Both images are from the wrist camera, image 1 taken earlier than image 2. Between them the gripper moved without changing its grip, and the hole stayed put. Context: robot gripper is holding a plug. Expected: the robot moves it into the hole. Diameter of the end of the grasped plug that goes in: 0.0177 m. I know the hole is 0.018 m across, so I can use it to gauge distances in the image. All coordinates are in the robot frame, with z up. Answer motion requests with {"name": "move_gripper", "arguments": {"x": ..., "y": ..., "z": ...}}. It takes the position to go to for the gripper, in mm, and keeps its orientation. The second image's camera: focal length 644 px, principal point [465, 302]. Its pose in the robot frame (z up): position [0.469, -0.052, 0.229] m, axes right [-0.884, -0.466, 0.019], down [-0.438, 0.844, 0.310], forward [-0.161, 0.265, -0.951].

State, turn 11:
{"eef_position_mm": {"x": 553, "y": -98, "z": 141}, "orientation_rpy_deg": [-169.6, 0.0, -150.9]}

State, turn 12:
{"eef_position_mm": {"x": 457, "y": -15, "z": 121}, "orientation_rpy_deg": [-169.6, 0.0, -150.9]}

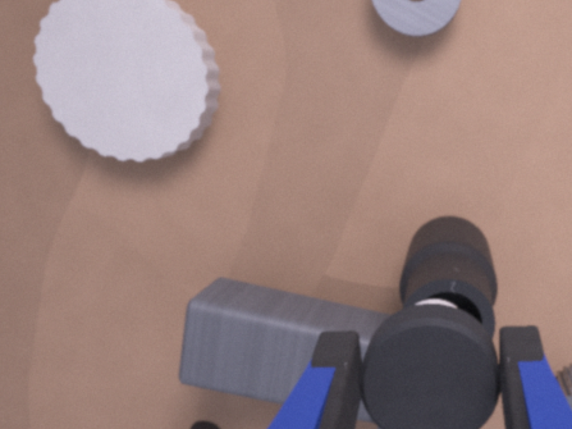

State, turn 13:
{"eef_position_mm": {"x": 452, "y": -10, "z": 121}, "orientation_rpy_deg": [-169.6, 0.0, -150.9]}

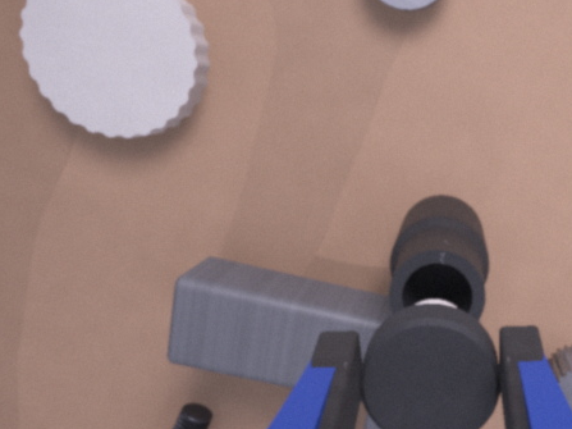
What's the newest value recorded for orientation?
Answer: [-169.6, 0.0, -150.9]
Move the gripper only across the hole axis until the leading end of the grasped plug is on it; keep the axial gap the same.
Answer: {"name": "move_gripper", "arguments": {"x": 451, "y": -9, "z": 121}}
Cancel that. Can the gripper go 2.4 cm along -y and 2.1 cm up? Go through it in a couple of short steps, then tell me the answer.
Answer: Now at {"x": 452, "y": -10, "z": 121}
Move by {"x": 0, "y": -24, "z": 21}
x: 452 + 0 = 452
y: -10 - 24 = -34
z: 121 + 21 = 142
Answer: {"name": "move_gripper", "arguments": {"x": 452, "y": -34, "z": 142}}
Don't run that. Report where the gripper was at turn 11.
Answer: {"x": 553, "y": -98, "z": 141}
